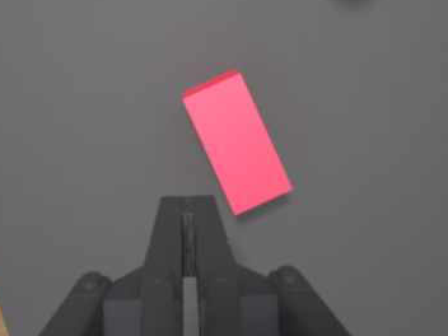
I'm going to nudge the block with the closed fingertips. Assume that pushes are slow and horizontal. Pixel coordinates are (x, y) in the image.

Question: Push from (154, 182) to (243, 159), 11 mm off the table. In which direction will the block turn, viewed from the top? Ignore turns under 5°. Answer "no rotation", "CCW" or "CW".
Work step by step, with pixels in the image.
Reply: In the image, it goes mostly right.
The center of mass is at (234, 138).
The push's line passes below the center of mass.
Pushing right, below the center of mass, turns it counterclockwise.
Answer: CCW
